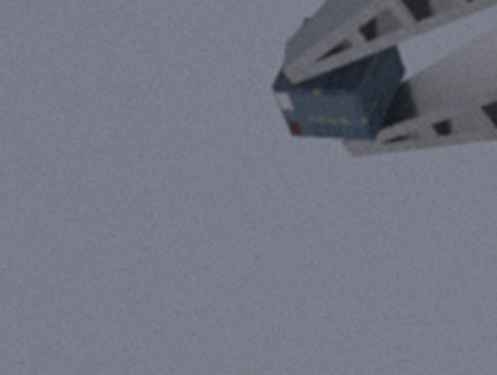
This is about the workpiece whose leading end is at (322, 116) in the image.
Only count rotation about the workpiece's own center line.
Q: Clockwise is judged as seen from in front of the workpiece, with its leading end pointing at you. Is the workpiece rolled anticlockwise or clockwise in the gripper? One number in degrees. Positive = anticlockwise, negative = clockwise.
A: -19

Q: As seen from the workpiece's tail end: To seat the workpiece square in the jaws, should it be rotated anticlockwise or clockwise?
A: Clockwise

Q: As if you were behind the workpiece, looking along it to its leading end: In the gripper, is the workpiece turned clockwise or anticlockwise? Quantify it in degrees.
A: 19° anticlockwise

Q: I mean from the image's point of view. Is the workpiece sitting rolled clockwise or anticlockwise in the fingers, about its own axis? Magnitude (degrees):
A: 19° clockwise
